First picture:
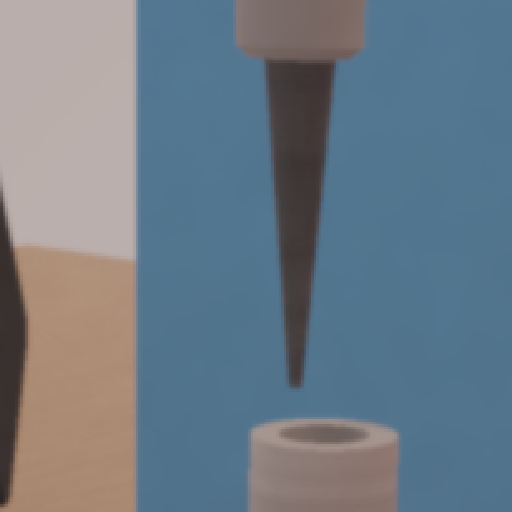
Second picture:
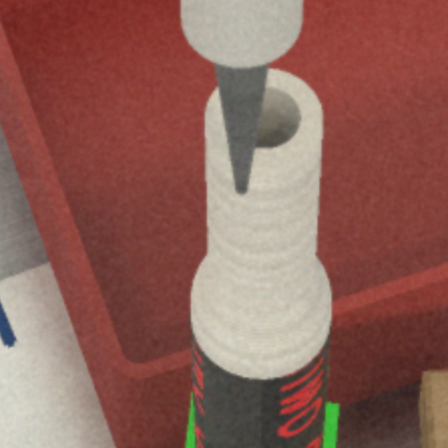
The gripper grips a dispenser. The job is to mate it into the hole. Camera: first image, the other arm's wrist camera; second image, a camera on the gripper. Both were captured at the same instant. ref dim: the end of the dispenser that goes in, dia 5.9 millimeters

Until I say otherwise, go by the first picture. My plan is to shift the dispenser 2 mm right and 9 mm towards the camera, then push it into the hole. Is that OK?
Yes. It's already straight, so go ahead.
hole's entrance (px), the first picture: (324, 434)
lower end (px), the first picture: (295, 386)
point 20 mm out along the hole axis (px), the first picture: (328, 182)
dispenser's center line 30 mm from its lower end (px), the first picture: (300, 18)
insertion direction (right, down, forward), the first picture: [-0.03, 0.97, 0.24]
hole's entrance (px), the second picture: (263, 117)
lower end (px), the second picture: (241, 189)
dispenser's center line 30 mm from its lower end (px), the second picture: (241, 3)
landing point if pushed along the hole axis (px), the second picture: (241, 200)
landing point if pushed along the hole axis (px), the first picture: (295, 409)
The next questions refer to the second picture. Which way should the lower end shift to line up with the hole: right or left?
right
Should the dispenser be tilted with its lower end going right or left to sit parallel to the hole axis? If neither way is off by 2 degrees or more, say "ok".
ok
